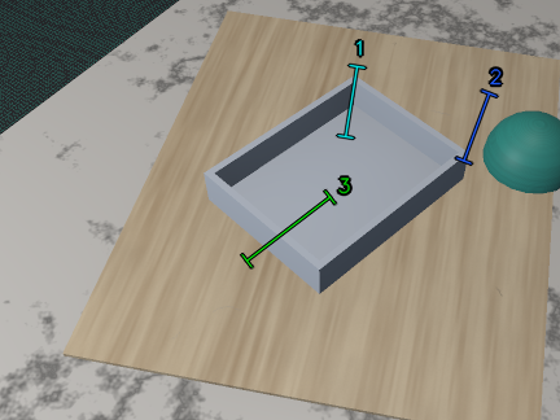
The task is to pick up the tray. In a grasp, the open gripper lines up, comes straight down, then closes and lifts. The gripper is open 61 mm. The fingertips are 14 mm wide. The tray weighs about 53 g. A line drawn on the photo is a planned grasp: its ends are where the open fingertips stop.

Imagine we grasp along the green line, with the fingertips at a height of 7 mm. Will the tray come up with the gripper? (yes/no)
yes
